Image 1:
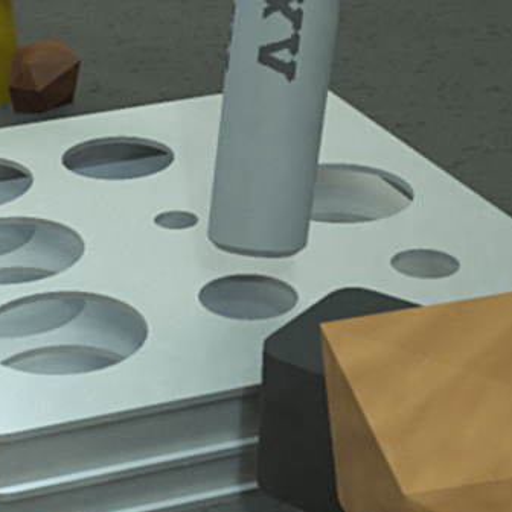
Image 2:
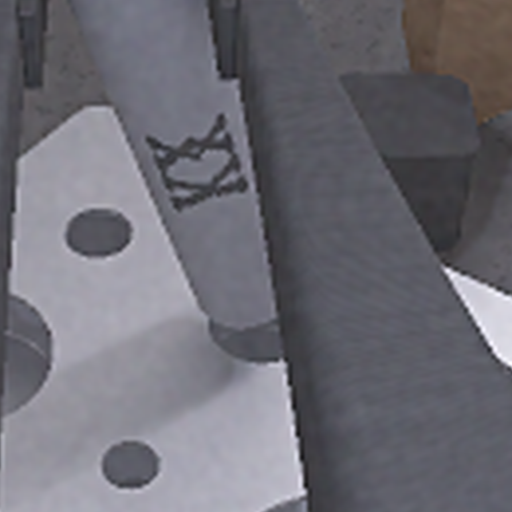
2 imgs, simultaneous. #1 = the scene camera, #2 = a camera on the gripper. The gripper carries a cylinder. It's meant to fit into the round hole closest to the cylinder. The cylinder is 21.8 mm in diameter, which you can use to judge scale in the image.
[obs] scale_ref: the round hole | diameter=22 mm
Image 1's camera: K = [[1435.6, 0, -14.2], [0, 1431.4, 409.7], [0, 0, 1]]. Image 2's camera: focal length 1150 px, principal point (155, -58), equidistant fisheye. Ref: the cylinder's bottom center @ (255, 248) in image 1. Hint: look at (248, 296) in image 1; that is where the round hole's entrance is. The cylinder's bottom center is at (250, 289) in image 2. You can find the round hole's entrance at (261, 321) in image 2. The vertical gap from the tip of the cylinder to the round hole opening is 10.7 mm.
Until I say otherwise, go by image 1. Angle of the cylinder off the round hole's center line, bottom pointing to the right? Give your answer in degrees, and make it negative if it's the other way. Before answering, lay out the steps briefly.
Bottom at (255, 248)
50 mm back along its center line: (284, 14)
If it were straight, that would be at (265, 24)
The difference has a component of 19.7 px to the right
At about 4.97 px/mm, that's 19.7 / 4.97 = 4.0 mm
Its back end leans asin(4.0 / 50) = 5° that way, so its bottom points to the left
=> -5

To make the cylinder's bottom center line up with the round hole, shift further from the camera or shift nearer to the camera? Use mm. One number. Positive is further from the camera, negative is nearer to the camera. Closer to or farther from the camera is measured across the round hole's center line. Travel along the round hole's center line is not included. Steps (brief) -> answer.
Image 1: bottom at (255, 248), round hole at (248, 296)
Image 2: bottom at (250, 289), round hole at (261, 321)
Let g be the gap along the axis, d the offset away from image 1's camera, and s the offset to the right in image 1
s ≈ 1.2 mm
In image 1 it looks 10.5 mm out along the axis: 0.88 g + 0.47 d = 10.5
In image 2 it looks -2.6 mm across the axis (right is positive): -0.83 d - 0.56 s = -2.6
Solving: g = 10.7 mm, d = 2.3 mm
=> -2.3

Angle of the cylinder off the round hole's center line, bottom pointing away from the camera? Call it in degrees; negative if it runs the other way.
-14

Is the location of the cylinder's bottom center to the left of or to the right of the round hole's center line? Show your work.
Bottom at (255, 248), round hole at (248, 296)
Gap along the axis ≈ 10.7 mm
Pushed straight in, it lands at (253, 291)
Its miss has a component of 5.4 px to the right
Scale that way ≈ 4.55 px/mm
Offset = 5.4 / 4.55 = 1.2 mm
=> right
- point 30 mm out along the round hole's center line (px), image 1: (253, 171)
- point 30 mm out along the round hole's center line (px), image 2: (267, 222)
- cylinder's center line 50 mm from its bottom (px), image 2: (185, 116)
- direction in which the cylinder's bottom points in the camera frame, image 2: [0.28, 0.79, 0.55]
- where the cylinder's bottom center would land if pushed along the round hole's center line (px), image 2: (248, 322)
